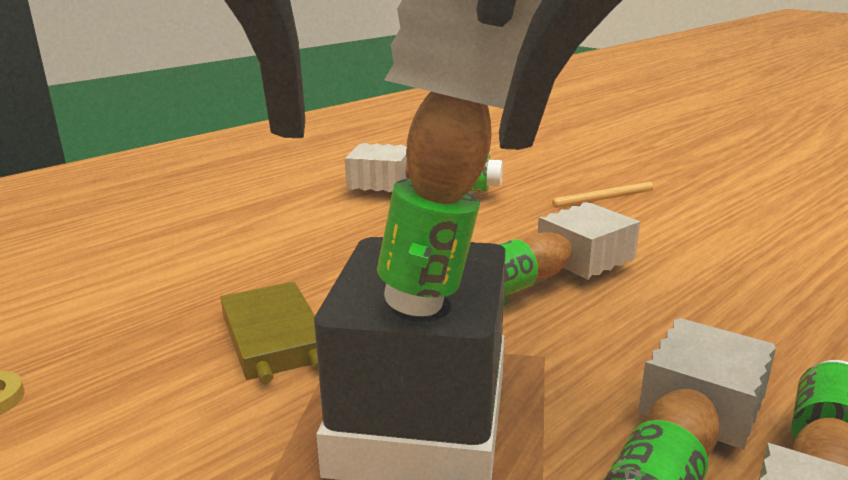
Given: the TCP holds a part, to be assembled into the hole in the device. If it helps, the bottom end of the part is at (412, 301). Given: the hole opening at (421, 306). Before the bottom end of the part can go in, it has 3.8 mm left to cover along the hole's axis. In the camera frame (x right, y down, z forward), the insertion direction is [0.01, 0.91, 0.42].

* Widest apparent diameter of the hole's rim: 61 px
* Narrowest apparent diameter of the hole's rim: 30 px
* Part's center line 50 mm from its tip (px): (456, 107)
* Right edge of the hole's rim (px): (451, 305)
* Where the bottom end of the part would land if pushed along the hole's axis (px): (412, 314)
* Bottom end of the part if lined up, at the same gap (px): (421, 293)

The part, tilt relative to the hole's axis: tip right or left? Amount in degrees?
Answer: Left, 12 deg

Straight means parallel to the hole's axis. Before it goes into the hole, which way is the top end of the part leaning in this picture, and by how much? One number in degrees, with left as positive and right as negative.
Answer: -12°

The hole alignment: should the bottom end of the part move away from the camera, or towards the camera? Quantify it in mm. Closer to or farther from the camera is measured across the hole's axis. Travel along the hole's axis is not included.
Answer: Away, 4.0 mm

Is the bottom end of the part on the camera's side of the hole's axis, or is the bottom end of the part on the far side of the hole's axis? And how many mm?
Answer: Camera's side, 4.0 mm
